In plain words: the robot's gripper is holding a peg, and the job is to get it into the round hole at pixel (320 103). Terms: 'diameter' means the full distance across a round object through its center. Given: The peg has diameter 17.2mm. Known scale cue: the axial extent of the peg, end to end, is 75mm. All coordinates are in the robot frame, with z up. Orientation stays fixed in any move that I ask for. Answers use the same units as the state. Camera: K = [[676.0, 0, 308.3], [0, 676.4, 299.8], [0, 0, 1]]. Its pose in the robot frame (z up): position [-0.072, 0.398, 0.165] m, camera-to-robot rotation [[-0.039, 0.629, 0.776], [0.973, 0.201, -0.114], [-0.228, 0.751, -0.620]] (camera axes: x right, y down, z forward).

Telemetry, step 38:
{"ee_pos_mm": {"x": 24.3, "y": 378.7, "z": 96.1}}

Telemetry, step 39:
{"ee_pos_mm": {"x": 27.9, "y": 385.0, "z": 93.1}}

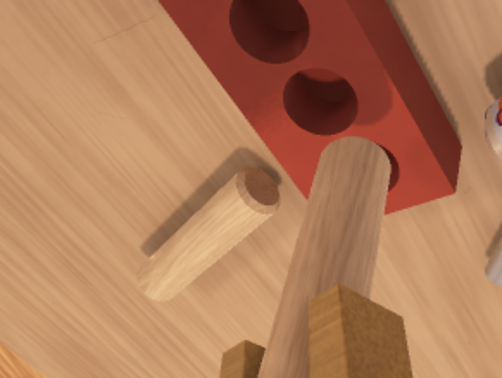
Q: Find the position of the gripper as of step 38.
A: {"x": 24.3, "y": 378.7, "z": 96.1}
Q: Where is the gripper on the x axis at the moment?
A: 27.9
